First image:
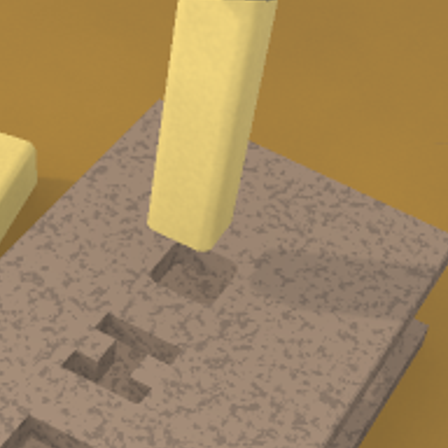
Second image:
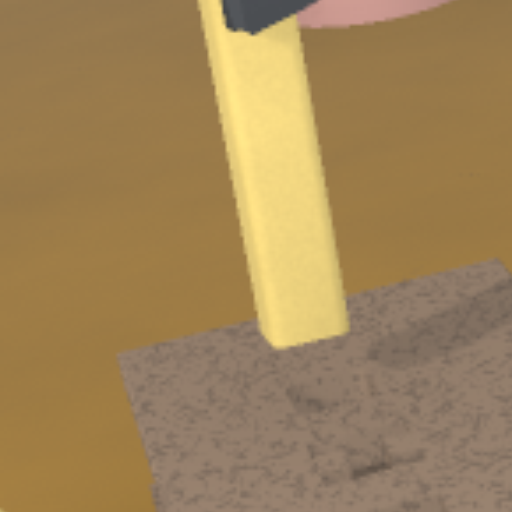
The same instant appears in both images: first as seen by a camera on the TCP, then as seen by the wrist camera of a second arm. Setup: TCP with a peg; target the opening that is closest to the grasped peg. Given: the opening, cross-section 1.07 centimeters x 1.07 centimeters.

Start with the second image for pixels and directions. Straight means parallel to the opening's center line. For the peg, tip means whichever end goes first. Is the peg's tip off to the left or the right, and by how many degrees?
The left, 1.7°
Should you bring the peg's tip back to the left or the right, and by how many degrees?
The right, 1.7°
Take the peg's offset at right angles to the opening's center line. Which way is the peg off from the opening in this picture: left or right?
left
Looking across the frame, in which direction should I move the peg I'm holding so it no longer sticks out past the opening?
To the right.
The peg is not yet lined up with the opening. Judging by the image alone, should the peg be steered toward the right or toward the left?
Toward the right
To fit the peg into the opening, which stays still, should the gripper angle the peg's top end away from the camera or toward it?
Angle the top end 3.2 degrees toward the camera.
